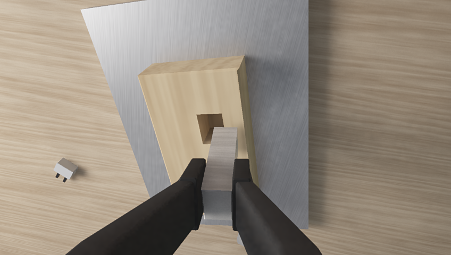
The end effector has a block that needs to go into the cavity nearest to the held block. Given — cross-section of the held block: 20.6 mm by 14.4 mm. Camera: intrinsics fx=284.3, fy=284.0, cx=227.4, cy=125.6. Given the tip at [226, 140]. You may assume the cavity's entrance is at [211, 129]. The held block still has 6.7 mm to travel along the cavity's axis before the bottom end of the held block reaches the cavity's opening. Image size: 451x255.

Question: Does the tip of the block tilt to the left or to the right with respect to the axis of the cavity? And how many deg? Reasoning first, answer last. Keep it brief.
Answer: Tip at [226, 140]
50 mm back along its center line: [218, 199]
If it were straight, that would be at [208, 195]
The difference has a component of 10.5 px to the right
At about 2.03 px/mm, that's 10.5 / 2.03 = 5.2 mm
Its back end leans asin(5.2 / 50) = 6° that way, so its tip points to the left
So: Left, 6°

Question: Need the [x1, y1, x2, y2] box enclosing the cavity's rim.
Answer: [196, 113, 226, 144]

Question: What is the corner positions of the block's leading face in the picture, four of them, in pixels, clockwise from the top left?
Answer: [215, 127], [236, 127], [237, 152], [216, 152]

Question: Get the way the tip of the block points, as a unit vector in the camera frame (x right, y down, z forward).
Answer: [0.08, -0.54, 0.84]

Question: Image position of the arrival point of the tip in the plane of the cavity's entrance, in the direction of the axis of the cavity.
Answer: [228, 134]

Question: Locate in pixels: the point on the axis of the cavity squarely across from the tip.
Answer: [209, 134]
